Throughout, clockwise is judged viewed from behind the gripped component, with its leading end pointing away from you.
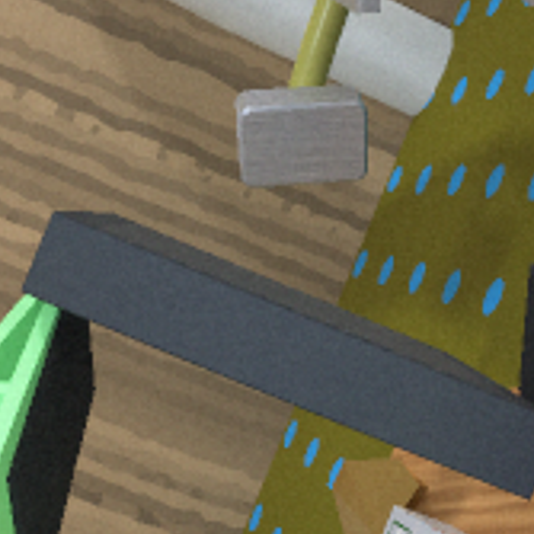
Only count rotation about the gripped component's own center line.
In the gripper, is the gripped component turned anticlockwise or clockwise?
Clockwise
